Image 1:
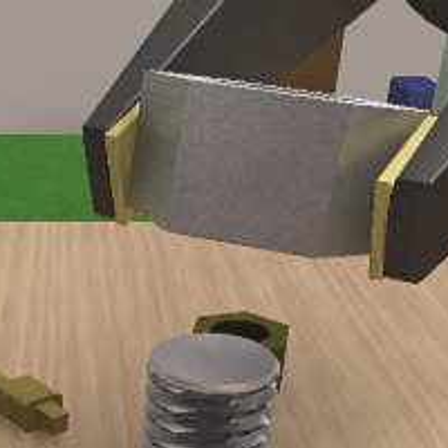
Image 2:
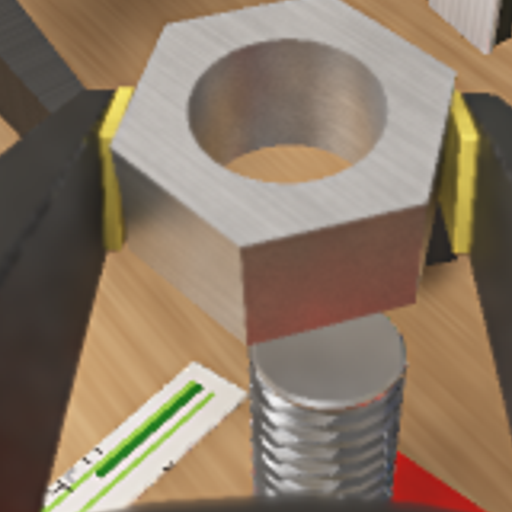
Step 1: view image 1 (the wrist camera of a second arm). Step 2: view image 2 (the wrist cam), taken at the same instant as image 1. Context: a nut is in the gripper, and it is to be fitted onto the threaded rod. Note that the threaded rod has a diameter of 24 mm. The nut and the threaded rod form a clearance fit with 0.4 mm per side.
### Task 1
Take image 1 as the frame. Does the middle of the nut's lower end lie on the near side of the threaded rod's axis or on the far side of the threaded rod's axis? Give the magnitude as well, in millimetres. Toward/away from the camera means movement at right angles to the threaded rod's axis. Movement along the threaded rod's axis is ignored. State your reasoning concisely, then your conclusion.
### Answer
Image 1: bottom at (256, 229), threaded rod at (213, 357)
Image 2: bottom at (289, 212), threaded rod at (328, 346)
Let g be the gap along the axis, d the offset away from image 1's camera, and s the offset to the right in image 1
s ≈ 4.8 mm
In image 1 it looks 20.6 mm out along the axis: 0.91 g + 0.41 d - 0.01 s = 20.6
In image 2 it looks 17.8 mm out along the axis: 0.7 g - 0.64 d - 0.33 s = 17.8
Solving: g = 24.3 mm, d = -3.7 mm
So: near side, 3.7 mm

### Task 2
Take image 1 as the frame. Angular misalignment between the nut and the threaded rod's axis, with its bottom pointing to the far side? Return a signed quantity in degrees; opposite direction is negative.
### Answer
-10
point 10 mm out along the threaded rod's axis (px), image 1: (219, 304)
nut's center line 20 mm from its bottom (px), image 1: (285, 93)
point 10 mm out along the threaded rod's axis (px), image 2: (330, 297)
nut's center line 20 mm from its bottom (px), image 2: (287, 109)
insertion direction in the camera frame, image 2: [-0.03, 0.76, 0.65]
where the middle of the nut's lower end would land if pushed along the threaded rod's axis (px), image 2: (288, 339)
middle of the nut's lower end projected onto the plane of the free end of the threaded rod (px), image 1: (240, 368)

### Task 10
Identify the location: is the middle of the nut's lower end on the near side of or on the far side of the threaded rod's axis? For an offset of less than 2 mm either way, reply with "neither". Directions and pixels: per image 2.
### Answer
neither

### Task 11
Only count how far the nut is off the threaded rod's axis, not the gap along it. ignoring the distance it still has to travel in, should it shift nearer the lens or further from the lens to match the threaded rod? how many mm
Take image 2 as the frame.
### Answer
nearer the lens, 1.3 mm

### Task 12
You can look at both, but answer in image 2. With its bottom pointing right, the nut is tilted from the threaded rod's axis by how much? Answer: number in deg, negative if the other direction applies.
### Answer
1

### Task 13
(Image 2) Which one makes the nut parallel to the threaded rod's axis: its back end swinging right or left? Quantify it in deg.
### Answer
right, 1 deg
